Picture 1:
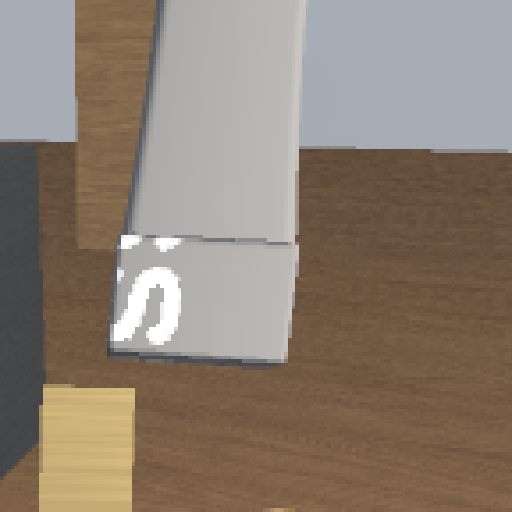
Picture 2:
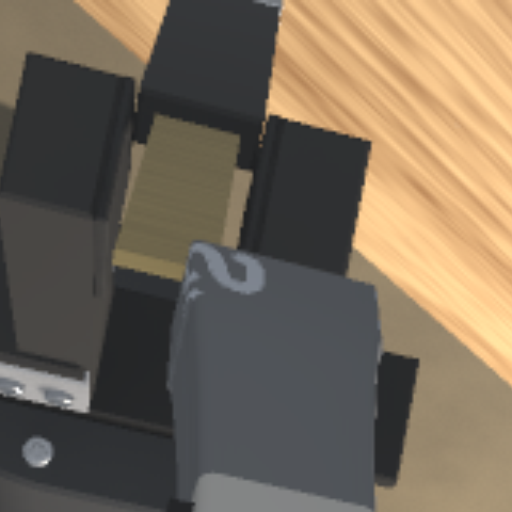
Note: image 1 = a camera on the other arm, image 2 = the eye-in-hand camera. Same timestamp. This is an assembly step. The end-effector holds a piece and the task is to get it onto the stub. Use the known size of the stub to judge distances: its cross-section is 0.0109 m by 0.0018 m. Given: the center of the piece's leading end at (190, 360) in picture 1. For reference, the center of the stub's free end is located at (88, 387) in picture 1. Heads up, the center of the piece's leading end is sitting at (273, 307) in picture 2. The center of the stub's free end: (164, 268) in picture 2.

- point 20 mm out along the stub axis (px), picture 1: (93, 216)
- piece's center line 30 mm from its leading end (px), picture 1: (218, 94)
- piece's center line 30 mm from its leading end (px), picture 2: (275, 461)
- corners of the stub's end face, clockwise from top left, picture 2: (114, 248), (216, 273), (213, 288), (112, 264)
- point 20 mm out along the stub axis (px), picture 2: (144, 351)
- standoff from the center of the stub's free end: 3.4 mm
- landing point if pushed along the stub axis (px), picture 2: (275, 293)
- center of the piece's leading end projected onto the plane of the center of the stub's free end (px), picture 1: (189, 389)
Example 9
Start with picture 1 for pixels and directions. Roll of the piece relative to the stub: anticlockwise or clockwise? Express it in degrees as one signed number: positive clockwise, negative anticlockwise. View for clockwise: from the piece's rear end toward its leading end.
2
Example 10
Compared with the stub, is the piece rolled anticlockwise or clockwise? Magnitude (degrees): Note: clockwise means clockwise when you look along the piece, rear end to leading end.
clockwise, 2°
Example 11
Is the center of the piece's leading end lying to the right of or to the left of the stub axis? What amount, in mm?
right, 11.9 mm
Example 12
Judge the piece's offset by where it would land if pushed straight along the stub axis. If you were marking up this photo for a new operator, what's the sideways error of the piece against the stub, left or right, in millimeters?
Right, 11.9 mm
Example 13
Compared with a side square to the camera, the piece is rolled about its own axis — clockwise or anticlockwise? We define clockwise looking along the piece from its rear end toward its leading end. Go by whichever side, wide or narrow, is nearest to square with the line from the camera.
anticlockwise
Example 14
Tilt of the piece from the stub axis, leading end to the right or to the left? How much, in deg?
left, 4°
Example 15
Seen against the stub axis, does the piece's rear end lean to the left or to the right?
right
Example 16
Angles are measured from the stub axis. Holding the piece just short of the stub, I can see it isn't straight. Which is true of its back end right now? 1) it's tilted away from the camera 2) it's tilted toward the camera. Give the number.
2
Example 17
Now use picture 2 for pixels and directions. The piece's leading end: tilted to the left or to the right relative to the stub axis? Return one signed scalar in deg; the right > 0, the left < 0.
-3
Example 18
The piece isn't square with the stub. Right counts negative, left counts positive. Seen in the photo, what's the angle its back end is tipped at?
-3°
